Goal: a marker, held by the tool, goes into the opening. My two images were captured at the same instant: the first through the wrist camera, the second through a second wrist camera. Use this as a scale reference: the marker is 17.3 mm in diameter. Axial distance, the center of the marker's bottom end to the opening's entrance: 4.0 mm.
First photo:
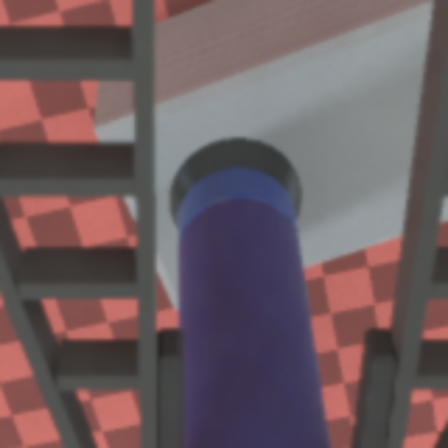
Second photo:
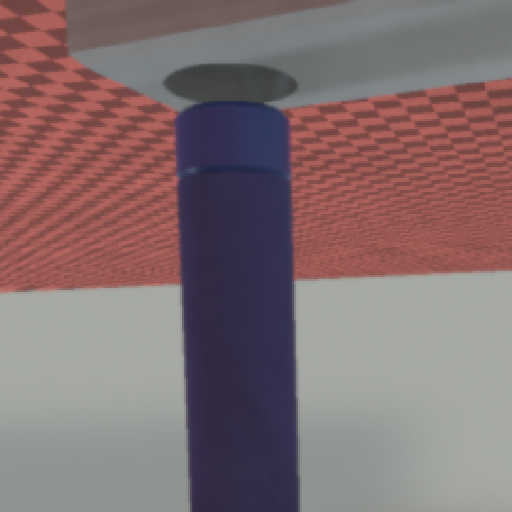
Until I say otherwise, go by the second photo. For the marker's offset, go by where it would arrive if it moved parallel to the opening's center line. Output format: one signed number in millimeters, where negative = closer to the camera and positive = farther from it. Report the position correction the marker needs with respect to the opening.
-1.0
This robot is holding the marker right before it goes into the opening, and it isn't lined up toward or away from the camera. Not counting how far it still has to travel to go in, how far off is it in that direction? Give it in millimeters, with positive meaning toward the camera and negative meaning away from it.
-1.0 mm
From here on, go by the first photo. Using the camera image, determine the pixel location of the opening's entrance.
(235, 200)
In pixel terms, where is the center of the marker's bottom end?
(236, 219)
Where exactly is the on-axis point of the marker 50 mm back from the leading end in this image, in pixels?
(253, 427)
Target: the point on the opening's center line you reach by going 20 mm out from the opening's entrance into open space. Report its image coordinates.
(241, 270)
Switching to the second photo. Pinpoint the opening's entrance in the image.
(231, 85)
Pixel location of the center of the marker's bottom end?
(232, 115)
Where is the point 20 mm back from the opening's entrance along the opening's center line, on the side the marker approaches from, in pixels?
(235, 224)
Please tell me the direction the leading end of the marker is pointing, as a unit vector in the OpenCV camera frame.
[-0.02, -0.99, -0.11]
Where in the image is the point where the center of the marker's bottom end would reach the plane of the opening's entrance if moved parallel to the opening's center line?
(231, 87)
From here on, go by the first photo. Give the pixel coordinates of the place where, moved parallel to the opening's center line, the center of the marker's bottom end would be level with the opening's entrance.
(235, 206)
